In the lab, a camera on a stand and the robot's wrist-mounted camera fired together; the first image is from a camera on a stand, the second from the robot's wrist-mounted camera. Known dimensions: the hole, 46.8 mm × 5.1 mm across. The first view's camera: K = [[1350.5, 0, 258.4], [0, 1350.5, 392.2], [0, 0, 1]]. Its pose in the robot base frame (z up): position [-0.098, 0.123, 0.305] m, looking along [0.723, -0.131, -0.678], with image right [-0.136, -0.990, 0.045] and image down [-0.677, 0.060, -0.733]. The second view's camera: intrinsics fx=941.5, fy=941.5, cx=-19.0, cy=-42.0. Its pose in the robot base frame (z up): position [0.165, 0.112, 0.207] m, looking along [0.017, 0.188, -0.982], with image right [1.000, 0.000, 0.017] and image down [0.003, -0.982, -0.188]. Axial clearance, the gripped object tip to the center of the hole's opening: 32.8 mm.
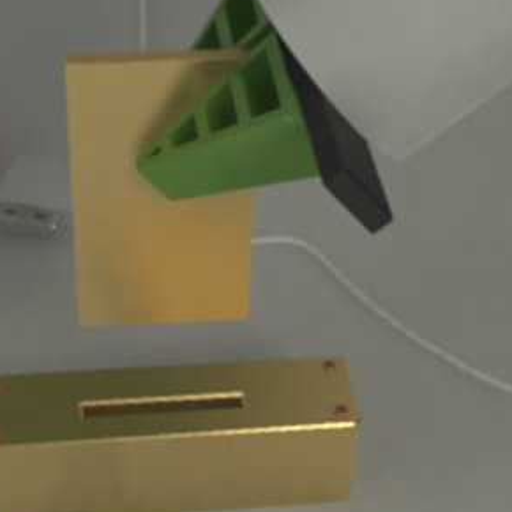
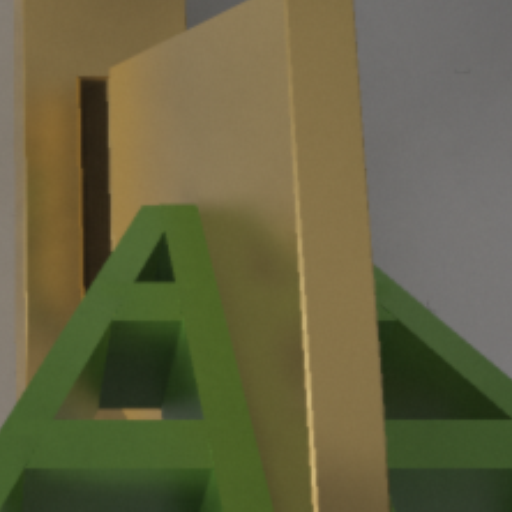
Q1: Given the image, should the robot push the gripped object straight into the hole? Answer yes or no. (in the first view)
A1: Yes. It's lined up and straight, so guide it straight in.
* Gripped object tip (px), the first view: (163,318)
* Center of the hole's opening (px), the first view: (163,404)
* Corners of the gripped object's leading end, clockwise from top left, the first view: (78,316), (245,308), (247,319), (79,327)
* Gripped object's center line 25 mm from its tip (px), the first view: (163,245)
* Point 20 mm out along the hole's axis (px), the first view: (162,353)
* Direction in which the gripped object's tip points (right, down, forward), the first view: [-0.05, 0.73, 0.69]
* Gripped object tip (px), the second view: (129,229)
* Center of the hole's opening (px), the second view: (96,211)
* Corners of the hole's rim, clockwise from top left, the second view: (80,79), (107,79), (114,349), (85,349)
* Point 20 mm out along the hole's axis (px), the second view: (114,220)
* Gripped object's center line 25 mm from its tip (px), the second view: (163,250)
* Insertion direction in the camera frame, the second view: [-0.02, 0.19, 0.98]
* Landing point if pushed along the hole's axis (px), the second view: (97,211)
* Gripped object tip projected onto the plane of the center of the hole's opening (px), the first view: (163,404)
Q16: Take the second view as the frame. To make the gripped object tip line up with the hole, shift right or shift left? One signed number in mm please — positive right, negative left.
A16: -0.2
